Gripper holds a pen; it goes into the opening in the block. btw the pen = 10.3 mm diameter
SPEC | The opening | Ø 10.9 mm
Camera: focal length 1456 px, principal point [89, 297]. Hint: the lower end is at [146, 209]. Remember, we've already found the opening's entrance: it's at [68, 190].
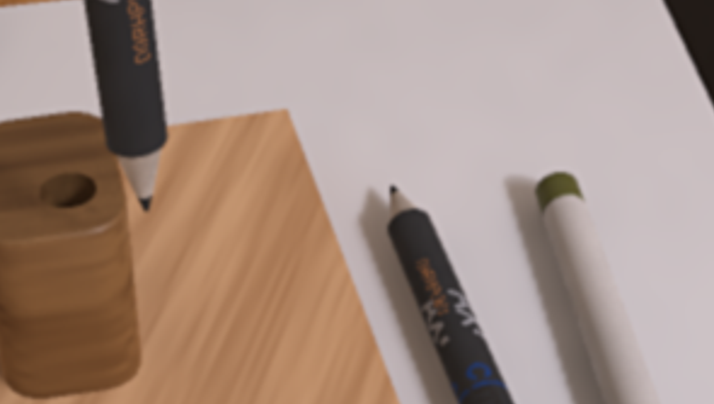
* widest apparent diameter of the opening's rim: 58 px
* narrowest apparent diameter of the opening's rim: 35 px
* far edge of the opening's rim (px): [66, 172]
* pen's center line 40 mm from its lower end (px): [118, 6]
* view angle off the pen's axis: 51°
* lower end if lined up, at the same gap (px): [61, 140]
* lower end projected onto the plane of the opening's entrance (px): [150, 261]
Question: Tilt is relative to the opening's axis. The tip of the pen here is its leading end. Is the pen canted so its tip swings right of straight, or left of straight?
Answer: Right
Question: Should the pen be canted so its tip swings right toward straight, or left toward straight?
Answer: Left
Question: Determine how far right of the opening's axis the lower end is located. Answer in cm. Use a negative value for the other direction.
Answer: +1.35
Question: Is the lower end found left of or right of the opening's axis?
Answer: right
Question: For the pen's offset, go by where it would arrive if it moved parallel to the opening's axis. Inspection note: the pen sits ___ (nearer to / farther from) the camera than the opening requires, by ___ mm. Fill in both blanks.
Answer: Nearer to, 22.8 mm
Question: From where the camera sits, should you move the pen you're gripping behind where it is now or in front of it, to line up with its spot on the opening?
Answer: Behind
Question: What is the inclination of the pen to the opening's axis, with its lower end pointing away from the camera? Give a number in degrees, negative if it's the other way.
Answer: 0
